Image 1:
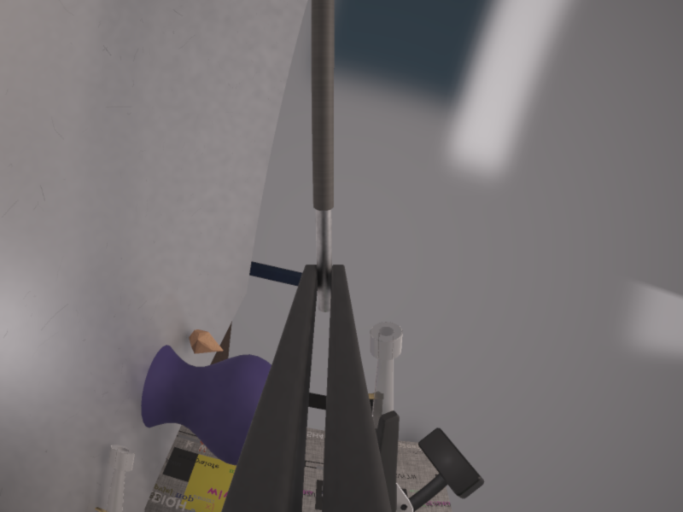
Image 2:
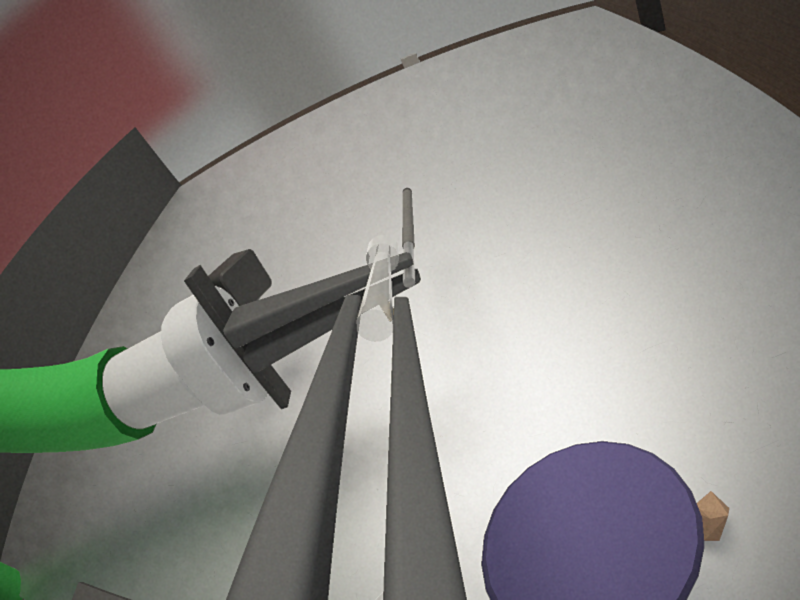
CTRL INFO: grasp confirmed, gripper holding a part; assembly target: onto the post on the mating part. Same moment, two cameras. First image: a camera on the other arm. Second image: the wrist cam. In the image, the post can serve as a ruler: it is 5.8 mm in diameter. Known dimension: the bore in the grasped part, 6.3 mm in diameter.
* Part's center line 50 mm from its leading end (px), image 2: x=377, y=305
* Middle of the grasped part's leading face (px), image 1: x=386, y=331
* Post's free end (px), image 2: x=409, y=282
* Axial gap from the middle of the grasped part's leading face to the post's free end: 10.9 mm
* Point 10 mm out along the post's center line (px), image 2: x=409, y=293
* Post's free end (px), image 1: x=325, y=308
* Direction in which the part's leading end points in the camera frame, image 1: [-0.04, -0.89, -0.46]
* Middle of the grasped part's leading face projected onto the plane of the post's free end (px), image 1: x=388, y=310
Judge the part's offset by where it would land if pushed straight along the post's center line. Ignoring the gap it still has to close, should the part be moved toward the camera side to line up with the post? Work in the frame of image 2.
No
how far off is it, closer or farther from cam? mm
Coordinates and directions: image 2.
closer, 22.2 mm
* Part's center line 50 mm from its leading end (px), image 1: x=383, y=406
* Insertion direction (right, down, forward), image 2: [0.01, -0.52, 0.85]
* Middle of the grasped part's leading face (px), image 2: x=383, y=249
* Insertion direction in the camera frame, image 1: [0.01, -0.90, -0.44]
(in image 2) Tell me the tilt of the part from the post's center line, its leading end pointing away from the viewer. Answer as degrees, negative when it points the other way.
+3
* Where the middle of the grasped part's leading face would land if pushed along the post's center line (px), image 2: x=384, y=239
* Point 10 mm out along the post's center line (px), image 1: x=325, y=327
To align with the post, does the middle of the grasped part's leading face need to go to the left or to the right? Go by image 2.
Right
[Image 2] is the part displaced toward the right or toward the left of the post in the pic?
toward the left
